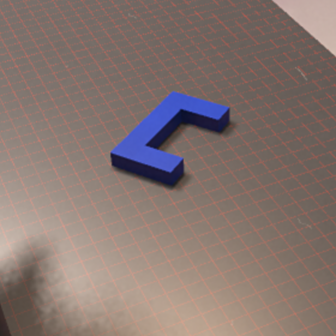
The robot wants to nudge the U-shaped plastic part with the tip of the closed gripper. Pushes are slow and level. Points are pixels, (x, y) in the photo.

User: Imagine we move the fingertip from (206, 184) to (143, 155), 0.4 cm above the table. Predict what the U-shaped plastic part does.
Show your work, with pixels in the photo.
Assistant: In the photo, it goes mostly left.
The center of mass is at (165, 133).
The push's line passes below the center of mass.
Pushing left, below the center of mass, turns it clockwise.
Answer: It slides, and turns clockwise by about 30° (seen from above).
